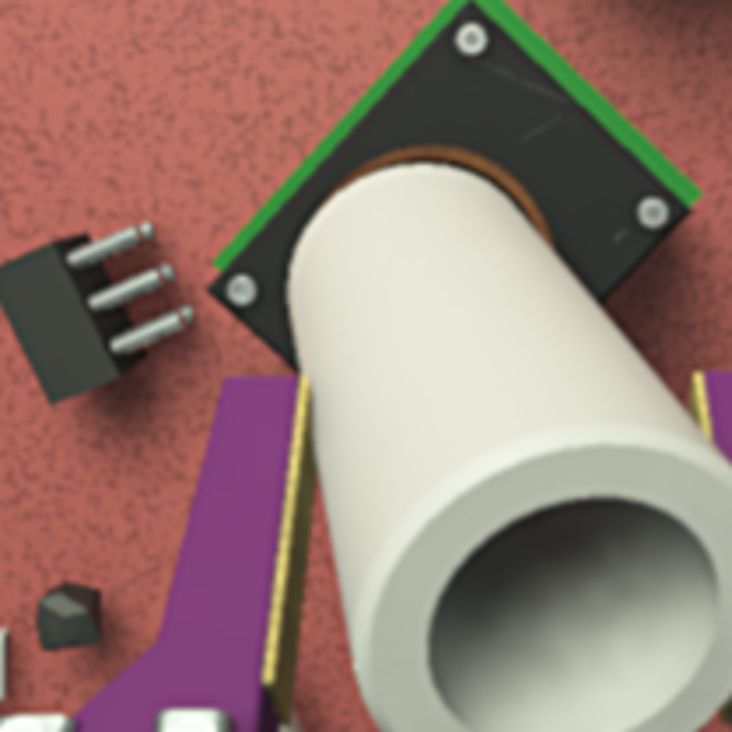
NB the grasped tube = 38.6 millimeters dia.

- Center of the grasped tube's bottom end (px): x=417, y=288
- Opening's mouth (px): x=429, y=275
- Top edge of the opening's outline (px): x=428, y=158
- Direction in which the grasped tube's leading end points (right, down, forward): [-0.22, -0.36, 0.91]

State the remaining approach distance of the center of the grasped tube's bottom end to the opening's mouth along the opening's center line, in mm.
Unclear when looking along the axis: roughly 19 to 41 mm. A side view would help.
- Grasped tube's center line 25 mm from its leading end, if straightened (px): x=404, y=316

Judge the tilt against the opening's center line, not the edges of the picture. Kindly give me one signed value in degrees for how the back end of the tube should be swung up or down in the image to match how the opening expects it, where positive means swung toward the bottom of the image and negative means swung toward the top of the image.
-13°

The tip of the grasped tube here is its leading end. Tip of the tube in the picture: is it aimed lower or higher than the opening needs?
higher

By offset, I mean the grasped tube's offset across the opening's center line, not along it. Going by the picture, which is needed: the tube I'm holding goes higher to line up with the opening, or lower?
lower

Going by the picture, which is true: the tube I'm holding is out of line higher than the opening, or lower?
higher

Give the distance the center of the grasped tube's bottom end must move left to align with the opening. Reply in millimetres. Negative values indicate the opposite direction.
-0.1

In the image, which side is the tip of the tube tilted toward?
Left
